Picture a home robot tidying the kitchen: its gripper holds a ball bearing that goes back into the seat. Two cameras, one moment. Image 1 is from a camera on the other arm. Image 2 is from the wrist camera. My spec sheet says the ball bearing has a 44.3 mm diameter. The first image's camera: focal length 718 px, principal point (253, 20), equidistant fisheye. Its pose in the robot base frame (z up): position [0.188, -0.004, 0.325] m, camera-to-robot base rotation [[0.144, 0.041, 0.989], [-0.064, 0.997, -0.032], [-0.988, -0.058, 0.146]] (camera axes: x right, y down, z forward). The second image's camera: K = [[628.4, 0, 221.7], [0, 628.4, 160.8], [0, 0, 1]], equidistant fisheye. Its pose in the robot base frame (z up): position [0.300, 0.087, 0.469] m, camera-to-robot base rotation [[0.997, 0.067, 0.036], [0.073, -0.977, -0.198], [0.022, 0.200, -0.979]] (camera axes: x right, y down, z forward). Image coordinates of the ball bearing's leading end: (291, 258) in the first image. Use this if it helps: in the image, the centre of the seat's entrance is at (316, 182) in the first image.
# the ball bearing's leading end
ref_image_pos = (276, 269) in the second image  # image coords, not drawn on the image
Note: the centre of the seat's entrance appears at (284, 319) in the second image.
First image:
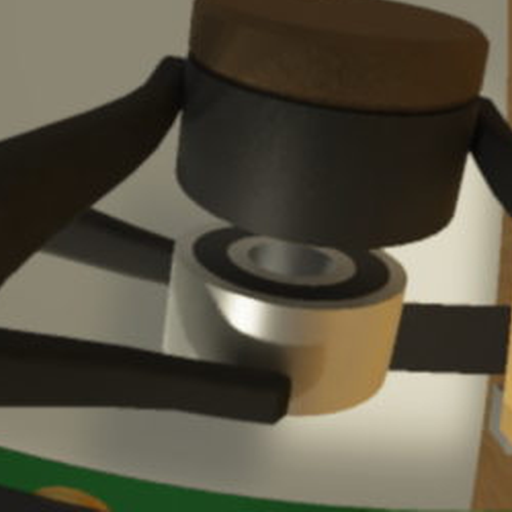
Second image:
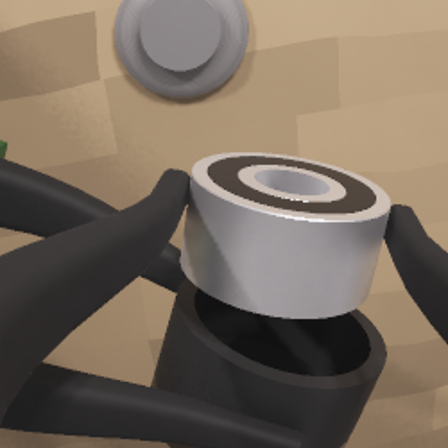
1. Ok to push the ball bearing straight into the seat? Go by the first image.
No. Swing the ball bearing's back end 7.4° away from the camera, pivoting on its leading end. Shift the ball bearing 2.3 mm right and 6.4 mm away from the camera. Then push it straight in.
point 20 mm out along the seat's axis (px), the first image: (301, 272)
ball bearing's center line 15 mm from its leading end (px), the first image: (280, 328)
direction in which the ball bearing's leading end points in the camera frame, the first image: [0.14, -0.99, -0.04]
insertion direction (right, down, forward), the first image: [0.12, -0.98, -0.17]
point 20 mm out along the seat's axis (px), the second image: (310, 247)
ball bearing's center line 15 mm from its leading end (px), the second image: (287, 208)
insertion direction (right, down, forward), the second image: [-0.26, 0.92, 0.27]
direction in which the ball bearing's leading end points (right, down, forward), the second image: [-0.14, 0.95, 0.28]
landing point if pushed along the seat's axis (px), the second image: (259, 318)
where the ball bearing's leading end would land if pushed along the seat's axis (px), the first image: (302, 193)
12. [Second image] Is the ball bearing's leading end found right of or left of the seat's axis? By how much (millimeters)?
5.8 mm left
